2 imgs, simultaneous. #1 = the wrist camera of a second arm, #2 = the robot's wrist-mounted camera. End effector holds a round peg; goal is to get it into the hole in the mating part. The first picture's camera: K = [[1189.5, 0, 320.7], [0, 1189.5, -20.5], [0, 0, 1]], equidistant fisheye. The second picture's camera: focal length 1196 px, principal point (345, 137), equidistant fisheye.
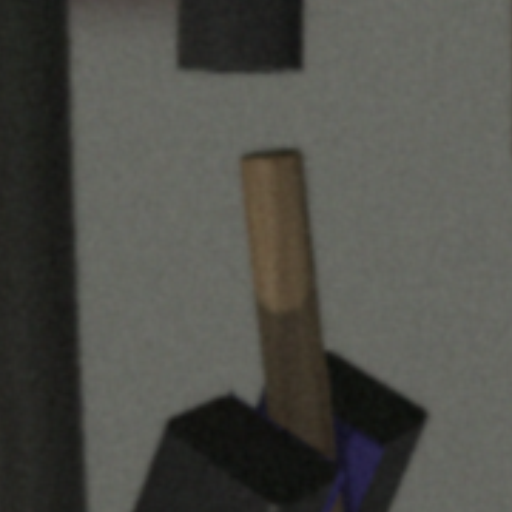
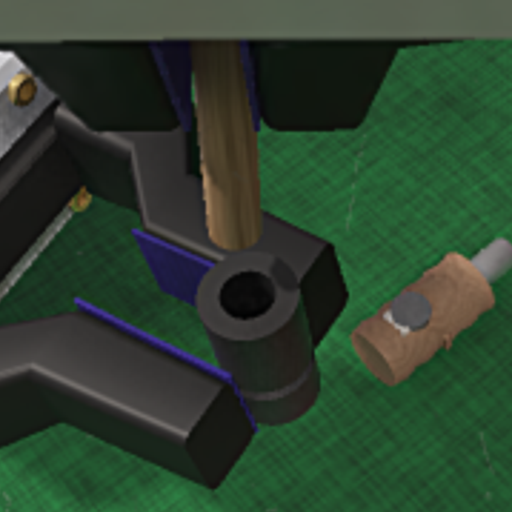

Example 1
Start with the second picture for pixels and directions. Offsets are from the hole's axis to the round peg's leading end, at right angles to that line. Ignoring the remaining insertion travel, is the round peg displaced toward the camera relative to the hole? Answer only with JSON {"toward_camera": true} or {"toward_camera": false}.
{"toward_camera": false}

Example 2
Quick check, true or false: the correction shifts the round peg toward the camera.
True

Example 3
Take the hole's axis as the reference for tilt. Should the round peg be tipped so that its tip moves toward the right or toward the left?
Its tip should move toward the right.

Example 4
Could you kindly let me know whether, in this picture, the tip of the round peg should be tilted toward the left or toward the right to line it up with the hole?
The tip should be tilted toward the right.
